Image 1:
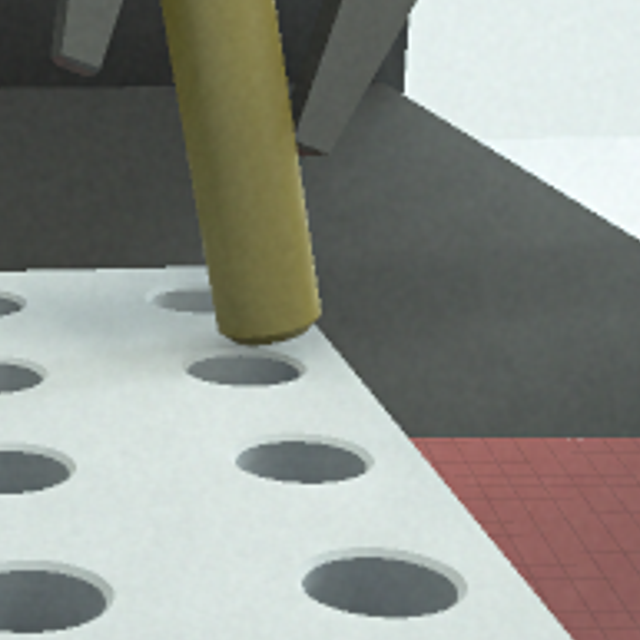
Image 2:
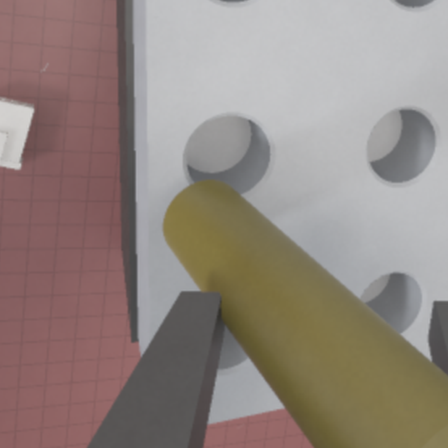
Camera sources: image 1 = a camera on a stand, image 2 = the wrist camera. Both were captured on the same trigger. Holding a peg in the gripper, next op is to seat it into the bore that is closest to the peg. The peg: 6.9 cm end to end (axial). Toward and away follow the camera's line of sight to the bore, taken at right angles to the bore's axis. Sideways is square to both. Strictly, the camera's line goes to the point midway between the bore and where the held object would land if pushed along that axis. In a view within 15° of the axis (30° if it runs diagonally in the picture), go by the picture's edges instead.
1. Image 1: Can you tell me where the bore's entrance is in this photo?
[243, 366]
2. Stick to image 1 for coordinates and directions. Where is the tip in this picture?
[270, 332]
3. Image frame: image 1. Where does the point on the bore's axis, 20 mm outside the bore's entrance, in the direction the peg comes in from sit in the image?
[249, 233]
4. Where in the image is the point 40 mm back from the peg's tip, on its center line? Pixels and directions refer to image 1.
[228, 71]
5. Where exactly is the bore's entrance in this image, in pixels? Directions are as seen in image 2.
[230, 158]
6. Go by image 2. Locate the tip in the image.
[200, 215]
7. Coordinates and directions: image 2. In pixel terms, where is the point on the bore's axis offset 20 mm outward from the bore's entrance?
[256, 194]
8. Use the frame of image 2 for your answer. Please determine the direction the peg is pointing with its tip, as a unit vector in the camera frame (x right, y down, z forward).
[-0.51, -0.23, 0.83]
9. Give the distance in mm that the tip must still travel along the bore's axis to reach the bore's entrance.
2.0 mm
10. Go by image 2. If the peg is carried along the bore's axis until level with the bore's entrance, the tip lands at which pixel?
[198, 211]
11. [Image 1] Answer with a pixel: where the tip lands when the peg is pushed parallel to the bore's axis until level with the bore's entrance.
[270, 345]
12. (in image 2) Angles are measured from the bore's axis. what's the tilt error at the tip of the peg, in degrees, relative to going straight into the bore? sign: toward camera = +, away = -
+7.3°
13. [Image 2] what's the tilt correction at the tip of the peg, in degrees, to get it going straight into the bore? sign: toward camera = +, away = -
-7.3°
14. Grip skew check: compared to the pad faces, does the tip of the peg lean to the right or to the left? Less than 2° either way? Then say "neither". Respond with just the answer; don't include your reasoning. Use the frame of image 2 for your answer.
left
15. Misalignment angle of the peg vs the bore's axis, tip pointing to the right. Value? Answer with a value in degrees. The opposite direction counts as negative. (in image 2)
-8.9
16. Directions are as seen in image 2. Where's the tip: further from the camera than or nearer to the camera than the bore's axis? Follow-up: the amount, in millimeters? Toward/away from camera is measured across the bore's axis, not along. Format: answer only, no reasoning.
further, 6.3 mm
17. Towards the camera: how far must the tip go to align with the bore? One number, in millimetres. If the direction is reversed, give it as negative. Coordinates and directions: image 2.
6.3
